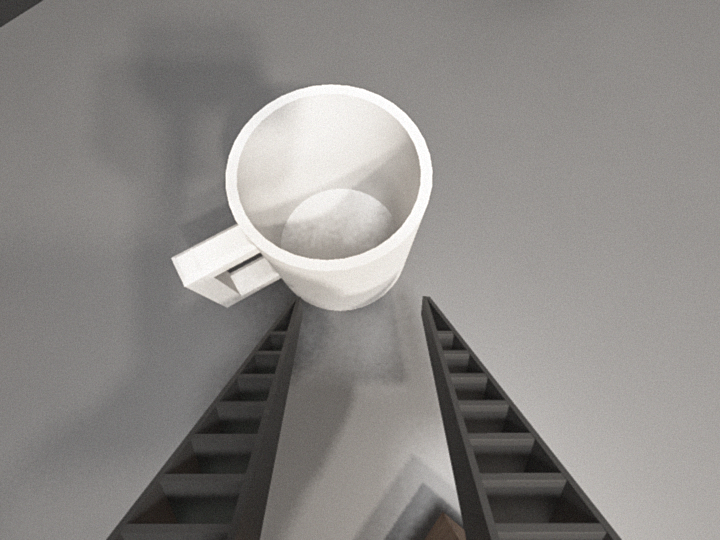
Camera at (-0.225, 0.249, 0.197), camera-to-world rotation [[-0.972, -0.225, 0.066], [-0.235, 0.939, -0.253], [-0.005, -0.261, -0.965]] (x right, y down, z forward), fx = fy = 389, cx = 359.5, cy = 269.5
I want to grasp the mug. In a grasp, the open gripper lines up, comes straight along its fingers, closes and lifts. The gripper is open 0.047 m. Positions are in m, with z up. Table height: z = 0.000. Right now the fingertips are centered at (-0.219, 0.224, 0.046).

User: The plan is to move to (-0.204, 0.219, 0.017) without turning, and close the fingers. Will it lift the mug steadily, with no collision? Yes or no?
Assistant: No

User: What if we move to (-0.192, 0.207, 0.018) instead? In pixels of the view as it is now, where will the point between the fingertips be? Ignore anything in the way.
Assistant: (316, 269)

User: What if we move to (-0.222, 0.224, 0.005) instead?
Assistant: (367, 321)

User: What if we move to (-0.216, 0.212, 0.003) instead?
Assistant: (362, 296)

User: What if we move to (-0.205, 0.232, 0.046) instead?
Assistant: (322, 316)

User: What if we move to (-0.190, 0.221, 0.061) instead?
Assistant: (286, 273)
